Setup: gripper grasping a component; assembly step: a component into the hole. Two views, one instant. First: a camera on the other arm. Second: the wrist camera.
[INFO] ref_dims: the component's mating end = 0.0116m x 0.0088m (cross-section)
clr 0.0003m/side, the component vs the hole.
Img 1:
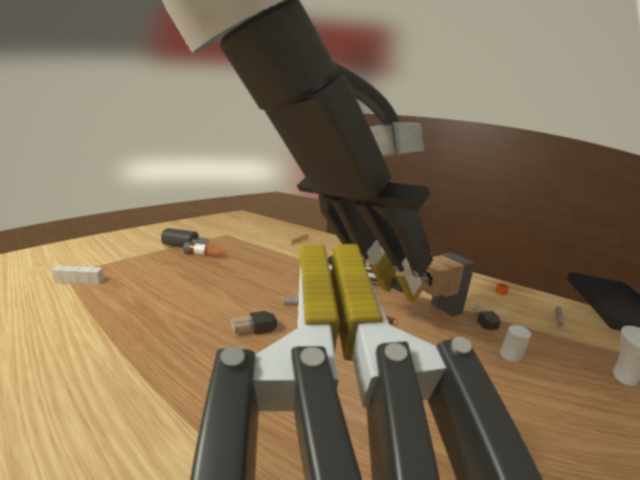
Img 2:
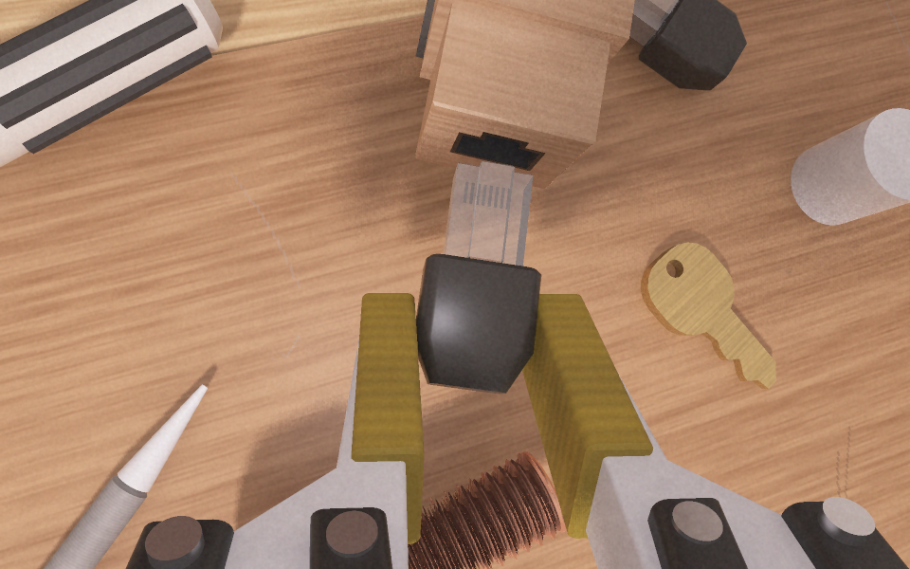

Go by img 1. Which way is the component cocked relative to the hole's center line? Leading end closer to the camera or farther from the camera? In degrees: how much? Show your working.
If it were straight, the component would be seen about 44° from end-on
It's seen about 41° from end-on
Its rear end leans 44 - 41 = 3° closer to the camera, so its leading end points farther from the camera
Answer: Farther, 3°
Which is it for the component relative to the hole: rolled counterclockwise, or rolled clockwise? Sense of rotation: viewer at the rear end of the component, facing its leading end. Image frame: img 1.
Counterclockwise
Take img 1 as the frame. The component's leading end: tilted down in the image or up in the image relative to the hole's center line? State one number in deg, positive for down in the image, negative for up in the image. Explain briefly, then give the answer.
Leading end at (423, 279)
30 mm back along its center line: (399, 284)
If it were straight, that would be at (397, 284)
The difference has a component of 0.0 px up in the image
At about 1.27 px/mm, that's 0.0 / 1.27 = 0.0 mm
Its rear end leans asin(0.0 / 30) = 0° that way
Answer: 0
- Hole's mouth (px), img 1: (426, 279)
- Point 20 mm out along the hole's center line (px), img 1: (410, 282)
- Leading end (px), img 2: (492, 175)
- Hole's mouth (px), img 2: (496, 152)
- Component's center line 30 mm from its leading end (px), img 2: (468, 367)
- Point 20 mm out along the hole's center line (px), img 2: (474, 275)
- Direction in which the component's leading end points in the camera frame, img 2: [0.13, -0.97, 0.19]
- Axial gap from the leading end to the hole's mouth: 3.9 mm
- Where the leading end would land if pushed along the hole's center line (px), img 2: (496, 152)
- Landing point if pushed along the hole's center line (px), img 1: (426, 279)
